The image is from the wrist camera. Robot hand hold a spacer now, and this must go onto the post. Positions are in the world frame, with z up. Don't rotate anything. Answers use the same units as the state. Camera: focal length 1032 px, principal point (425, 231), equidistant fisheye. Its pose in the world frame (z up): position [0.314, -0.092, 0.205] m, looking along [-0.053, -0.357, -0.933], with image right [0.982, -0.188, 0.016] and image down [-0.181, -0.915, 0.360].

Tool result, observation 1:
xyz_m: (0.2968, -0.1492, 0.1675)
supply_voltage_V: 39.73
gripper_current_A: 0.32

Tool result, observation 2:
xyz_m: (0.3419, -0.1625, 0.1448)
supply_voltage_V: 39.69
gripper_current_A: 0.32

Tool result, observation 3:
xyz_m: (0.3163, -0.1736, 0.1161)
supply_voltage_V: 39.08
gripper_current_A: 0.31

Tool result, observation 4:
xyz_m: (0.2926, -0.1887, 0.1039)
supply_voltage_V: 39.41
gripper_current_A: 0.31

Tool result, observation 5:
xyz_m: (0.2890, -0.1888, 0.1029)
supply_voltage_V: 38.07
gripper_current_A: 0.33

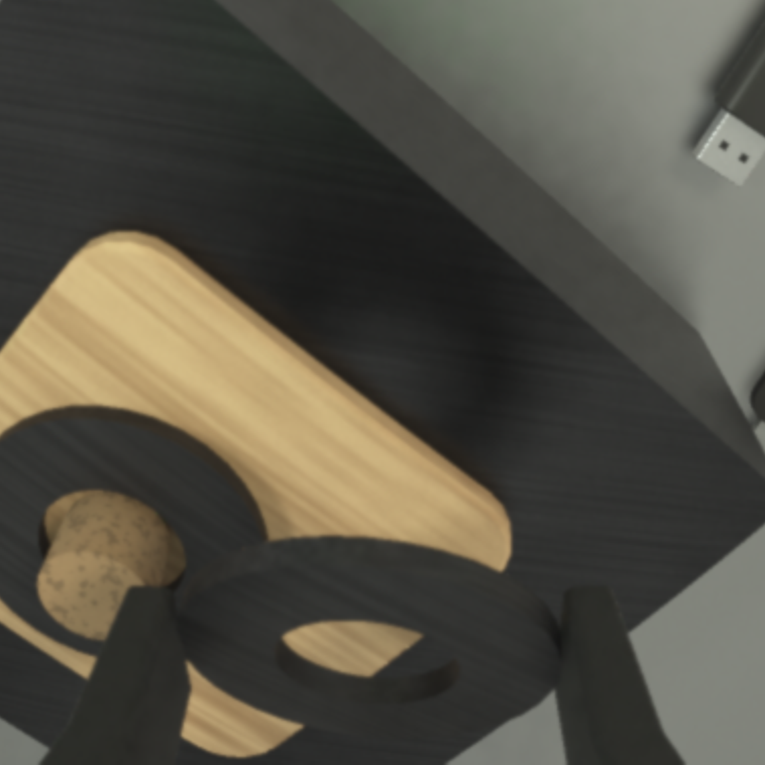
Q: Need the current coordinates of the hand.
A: (0.2890, -0.1888, 0.1029)
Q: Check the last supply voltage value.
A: 38.07 V
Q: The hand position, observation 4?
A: (0.2926, -0.1887, 0.1039)
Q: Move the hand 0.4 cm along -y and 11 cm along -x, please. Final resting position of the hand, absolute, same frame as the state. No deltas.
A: (0.1790, -0.1928, 0.1029)
